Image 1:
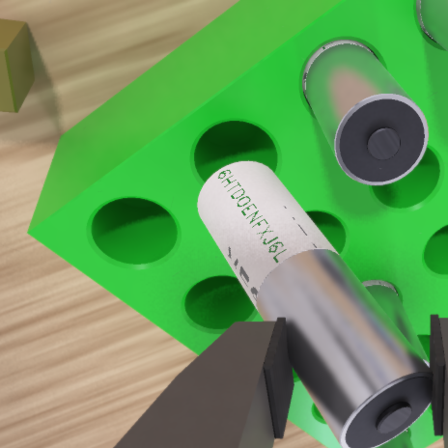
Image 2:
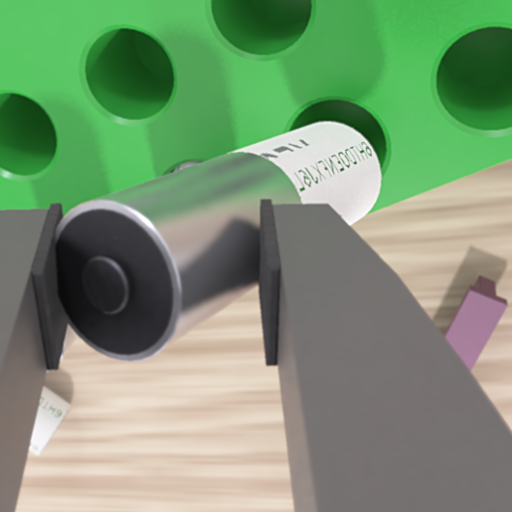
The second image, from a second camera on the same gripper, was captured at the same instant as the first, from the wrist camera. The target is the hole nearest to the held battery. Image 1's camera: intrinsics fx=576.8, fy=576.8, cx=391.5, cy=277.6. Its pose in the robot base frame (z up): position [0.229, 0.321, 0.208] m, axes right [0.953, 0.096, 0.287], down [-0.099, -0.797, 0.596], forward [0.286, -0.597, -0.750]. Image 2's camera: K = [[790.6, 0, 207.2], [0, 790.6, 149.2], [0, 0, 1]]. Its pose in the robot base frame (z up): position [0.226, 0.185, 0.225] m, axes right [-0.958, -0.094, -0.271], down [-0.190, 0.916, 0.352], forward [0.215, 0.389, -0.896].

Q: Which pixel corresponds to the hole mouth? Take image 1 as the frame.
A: (237, 161)
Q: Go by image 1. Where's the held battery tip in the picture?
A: (239, 197)
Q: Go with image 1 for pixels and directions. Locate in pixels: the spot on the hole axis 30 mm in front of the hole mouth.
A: (248, 219)
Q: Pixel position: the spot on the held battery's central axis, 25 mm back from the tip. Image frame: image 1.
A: (283, 259)
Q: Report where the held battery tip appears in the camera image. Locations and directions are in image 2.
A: (330, 173)
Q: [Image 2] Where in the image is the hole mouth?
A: (335, 148)
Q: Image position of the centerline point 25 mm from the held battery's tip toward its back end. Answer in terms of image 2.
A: (273, 201)
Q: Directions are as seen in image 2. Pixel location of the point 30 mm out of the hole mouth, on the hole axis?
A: (315, 205)
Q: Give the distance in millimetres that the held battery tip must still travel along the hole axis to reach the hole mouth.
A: 17.2 mm
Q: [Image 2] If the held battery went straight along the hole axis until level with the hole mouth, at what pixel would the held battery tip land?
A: (341, 143)
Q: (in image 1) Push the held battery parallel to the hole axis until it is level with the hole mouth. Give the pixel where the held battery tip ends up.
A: (233, 166)
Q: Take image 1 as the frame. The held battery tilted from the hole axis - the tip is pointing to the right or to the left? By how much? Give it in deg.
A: 16° left
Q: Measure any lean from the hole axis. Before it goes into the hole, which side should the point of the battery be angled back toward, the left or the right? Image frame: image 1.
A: It should be angled back toward the right.
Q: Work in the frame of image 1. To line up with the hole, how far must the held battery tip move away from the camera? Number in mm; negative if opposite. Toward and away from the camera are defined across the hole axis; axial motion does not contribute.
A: -1.2
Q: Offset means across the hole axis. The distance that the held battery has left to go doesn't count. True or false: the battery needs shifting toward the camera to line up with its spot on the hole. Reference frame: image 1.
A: True
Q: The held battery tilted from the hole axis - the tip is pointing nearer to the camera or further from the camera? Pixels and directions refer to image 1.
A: Nearer
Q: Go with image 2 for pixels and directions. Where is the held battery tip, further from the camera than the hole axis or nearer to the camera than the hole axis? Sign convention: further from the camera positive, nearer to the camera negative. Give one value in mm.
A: -1.5
